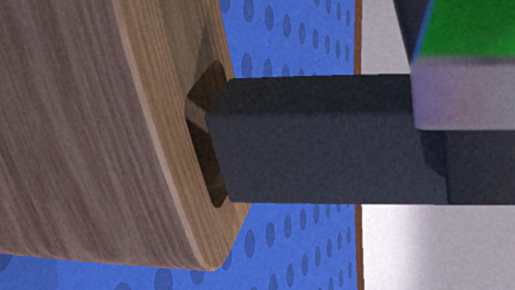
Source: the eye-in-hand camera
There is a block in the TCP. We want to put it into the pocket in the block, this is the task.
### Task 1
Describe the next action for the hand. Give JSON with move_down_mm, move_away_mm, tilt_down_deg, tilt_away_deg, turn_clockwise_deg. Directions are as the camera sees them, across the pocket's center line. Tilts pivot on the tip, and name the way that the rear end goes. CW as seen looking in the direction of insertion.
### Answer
{"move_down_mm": -1.4, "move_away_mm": 1.5, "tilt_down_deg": 0, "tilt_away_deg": 0, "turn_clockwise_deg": 0}
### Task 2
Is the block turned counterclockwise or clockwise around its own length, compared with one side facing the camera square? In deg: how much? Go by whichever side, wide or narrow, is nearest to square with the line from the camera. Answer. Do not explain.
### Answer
Counterclockwise, 33.3°
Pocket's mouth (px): (216, 134)
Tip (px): (229, 140)
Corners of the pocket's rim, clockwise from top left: (220, 52), (246, 159), (216, 216), (180, 102)
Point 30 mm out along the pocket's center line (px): (353, 132)
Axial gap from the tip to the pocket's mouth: 3.6 mm
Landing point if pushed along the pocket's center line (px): (213, 140)
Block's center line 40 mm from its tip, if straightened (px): (421, 139)
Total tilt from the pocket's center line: 0.2°
